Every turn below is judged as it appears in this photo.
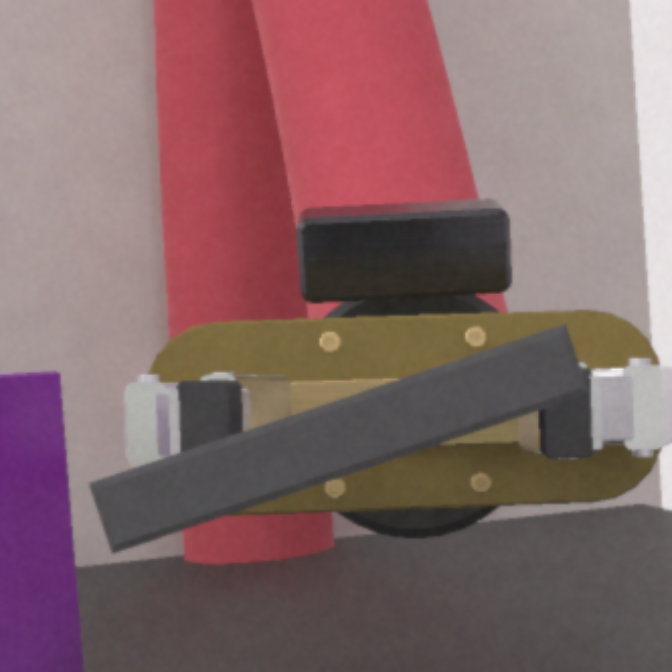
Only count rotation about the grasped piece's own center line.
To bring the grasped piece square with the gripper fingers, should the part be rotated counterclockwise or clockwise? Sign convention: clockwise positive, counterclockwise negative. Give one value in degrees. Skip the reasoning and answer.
17
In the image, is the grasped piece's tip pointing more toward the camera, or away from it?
toward
